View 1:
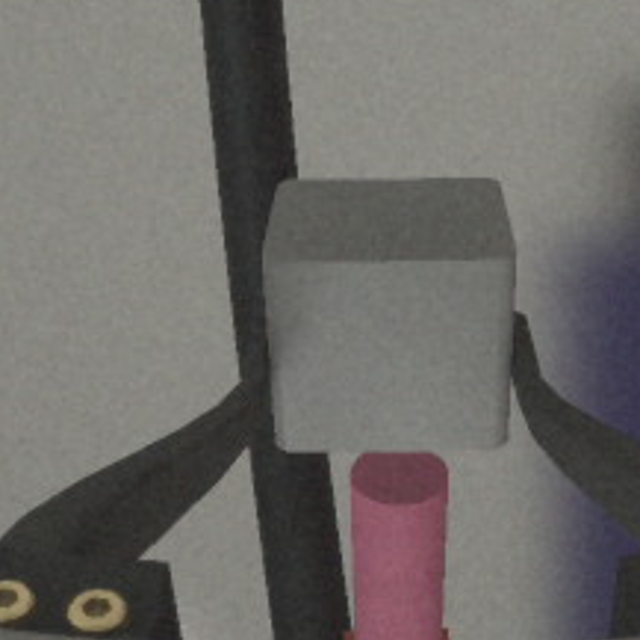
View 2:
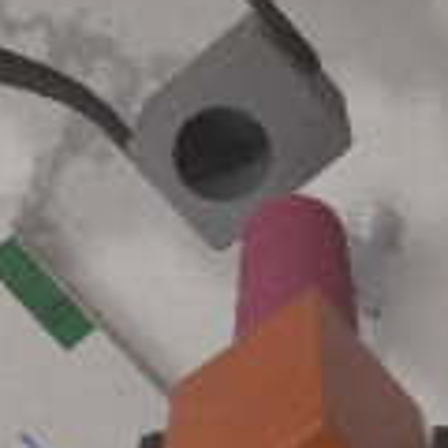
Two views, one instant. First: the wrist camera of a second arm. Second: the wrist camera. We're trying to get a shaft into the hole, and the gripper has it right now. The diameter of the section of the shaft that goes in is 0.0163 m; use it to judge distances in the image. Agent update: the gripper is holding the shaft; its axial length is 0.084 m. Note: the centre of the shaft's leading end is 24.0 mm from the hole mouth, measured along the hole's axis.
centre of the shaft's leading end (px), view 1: [399, 473]
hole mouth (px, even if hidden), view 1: [369, 403]
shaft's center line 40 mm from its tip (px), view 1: [398, 631]
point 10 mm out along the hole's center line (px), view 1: [371, 457]
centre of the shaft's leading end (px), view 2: [294, 243]
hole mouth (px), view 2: [222, 154]
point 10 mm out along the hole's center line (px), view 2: [219, 171]
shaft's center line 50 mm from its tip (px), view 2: [298, 392]
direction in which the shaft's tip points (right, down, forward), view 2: [0.01, -0.21, 0.98]
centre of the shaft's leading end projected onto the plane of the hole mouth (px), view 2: [292, 196]
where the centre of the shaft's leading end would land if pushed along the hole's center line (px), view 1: [398, 354]
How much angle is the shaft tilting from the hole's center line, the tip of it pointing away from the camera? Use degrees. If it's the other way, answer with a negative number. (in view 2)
-1.1
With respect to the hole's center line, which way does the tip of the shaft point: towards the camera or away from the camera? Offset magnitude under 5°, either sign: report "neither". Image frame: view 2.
neither
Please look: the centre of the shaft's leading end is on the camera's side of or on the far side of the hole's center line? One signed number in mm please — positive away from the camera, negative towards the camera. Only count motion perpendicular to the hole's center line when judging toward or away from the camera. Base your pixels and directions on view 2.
6.8
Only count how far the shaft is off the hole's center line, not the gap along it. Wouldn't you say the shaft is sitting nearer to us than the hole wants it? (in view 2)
No
